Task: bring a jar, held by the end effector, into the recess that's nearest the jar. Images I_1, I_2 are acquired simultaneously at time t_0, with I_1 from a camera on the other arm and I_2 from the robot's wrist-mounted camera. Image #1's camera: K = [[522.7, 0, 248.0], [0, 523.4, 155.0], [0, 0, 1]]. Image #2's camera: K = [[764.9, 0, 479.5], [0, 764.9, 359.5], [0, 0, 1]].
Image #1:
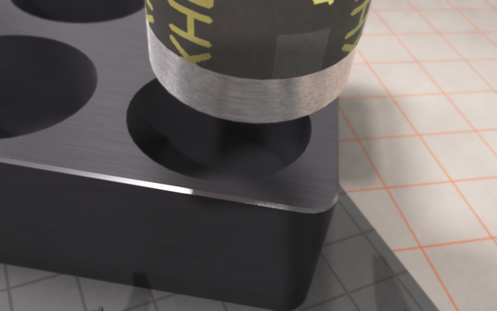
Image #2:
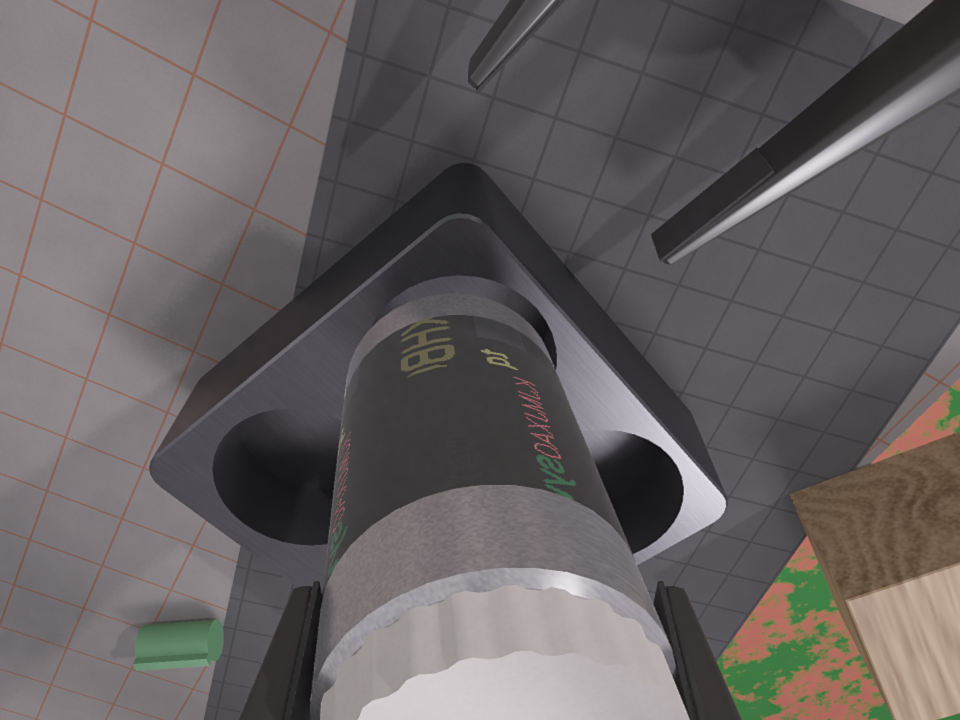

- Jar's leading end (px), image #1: (250, 57)
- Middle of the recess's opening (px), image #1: (220, 116)
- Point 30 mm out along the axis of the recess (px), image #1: (227, 37)
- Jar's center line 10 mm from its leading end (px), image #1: (253, 28)
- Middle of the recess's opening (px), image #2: (460, 363)
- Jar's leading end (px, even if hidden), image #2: (450, 386)
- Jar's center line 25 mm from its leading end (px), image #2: (457, 432)
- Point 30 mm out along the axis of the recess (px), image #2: (458, 416)
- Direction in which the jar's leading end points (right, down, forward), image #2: [-0.10, -0.45, 0.89]
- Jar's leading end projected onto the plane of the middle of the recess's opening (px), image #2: (453, 341)
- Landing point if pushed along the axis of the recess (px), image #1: (241, 126)

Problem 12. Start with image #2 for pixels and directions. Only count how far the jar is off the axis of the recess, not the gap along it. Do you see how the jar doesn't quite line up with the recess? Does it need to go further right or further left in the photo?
It needs to go further right.

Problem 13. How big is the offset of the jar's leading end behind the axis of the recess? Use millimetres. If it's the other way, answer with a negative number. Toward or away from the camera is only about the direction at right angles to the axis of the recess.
-8.1

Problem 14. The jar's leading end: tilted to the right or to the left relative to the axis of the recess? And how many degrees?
6° left

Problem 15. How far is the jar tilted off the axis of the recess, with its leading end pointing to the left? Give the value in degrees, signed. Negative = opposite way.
6

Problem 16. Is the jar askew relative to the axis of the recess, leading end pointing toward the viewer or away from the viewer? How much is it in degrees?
4° away

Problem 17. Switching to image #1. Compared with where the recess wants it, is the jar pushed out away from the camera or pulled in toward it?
Pulled in
